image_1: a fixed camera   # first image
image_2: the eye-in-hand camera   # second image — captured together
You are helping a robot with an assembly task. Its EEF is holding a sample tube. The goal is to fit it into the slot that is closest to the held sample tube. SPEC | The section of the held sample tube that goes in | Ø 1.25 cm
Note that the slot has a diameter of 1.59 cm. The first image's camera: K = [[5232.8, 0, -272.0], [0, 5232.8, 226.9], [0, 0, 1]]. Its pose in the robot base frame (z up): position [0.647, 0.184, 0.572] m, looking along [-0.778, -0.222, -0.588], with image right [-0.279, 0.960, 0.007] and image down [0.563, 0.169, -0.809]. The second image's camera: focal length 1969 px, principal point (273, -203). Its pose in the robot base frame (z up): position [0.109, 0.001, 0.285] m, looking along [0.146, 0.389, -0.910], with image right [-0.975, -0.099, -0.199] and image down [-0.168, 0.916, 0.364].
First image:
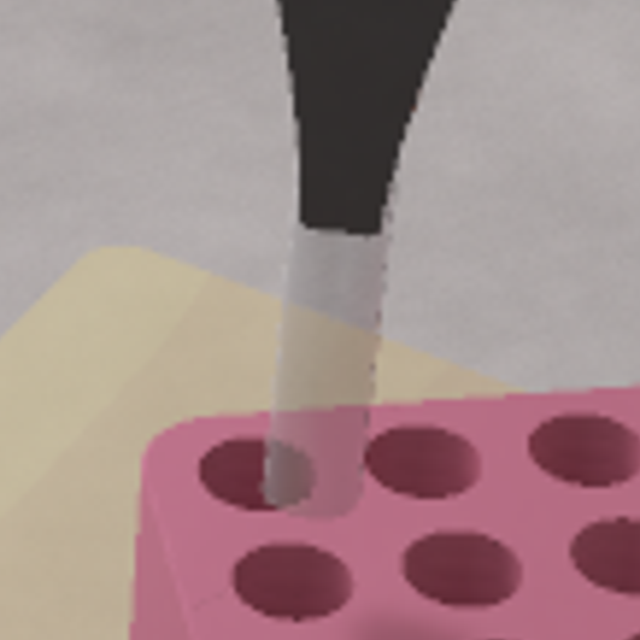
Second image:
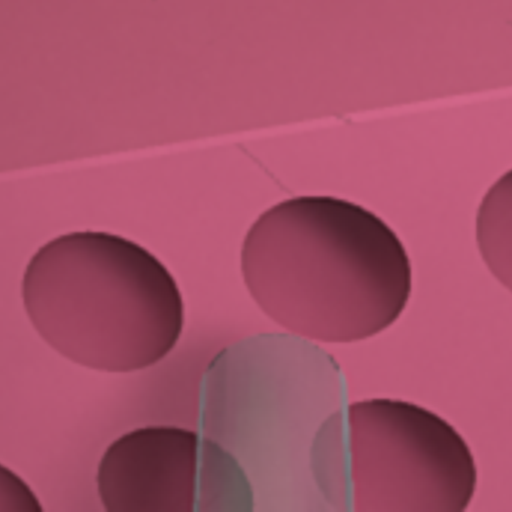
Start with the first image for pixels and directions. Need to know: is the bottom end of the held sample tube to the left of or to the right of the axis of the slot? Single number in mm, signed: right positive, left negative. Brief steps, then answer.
Tip at (310, 498), slot at (292, 581)
Gap along the axis ≈ 15.4 mm
Pushed straight in, it lands at (302, 591)
Its miss has a component of 10.3 px right
Scale that way ≈ 7.76 px/mm
Offset = 10.3 / 7.76 = 1.3 mm
=> 1.3
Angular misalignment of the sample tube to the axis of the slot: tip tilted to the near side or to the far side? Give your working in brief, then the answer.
Tip at (310, 498)
30 mm back along its center line: (334, 287)
If it were straight, that would be at (327, 311)
The difference has a component of 28.3 px to the far side
At about 4.75 px/mm, that's 28.3 / 4.75 = 6.0 mm
Its rear end leans asin(6.0 / 30) = 12° that way, so its tip points to the near side
=> near side
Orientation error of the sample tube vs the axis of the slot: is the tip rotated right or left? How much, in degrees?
1° left
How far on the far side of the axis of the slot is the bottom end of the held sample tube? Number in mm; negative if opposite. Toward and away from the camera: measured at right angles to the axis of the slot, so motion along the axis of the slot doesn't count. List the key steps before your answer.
The first image: tip at (310, 498), slot at (292, 581)
The second image: tip at (273, 386), slot at (325, 270)
Let g be the gap along the axis, d the offset away from the first image's camera, and s the offset to the right in the first image
s ≈ 1.3 mm
In the first image it looks 10.7 mm out along the axis: 0.77 g + 0.64 d = 10.7
In the second image it looks -1.4 mm across the axis (right is positive): 0.96 d + 0.27 s = -1.4
Solving: g = 15.4 mm, d = -1.8 mm
=> -1.8
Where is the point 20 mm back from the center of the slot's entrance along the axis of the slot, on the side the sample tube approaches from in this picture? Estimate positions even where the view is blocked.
(303, 460)
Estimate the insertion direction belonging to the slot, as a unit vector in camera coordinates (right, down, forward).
[-0.01, 0.81, 0.59]
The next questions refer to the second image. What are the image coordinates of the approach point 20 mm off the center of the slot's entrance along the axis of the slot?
(283, 411)
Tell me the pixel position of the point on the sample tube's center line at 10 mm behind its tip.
(273, 468)
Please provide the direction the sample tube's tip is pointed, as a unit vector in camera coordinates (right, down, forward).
[0.00, -0.38, 0.92]
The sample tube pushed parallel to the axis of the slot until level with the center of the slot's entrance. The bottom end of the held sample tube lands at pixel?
(306, 280)
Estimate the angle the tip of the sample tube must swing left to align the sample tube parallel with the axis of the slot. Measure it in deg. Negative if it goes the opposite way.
-11
